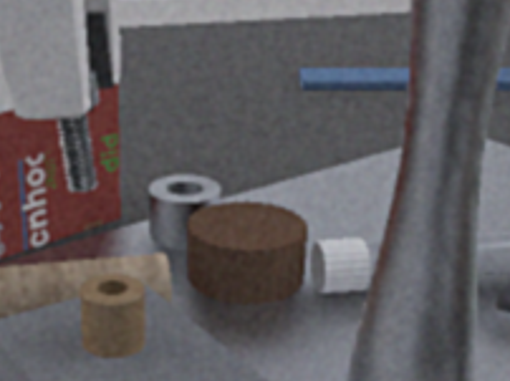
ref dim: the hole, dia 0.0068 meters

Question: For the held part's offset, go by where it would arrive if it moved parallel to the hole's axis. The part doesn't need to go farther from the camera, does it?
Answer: No, it doesn't.
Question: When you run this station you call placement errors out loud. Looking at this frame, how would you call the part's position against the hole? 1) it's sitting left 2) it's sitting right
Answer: 1
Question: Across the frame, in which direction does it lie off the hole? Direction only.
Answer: left
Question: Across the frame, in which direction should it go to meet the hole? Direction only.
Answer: right
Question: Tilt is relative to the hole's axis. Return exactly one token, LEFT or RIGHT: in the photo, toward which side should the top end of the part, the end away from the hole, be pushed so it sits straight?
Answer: RIGHT
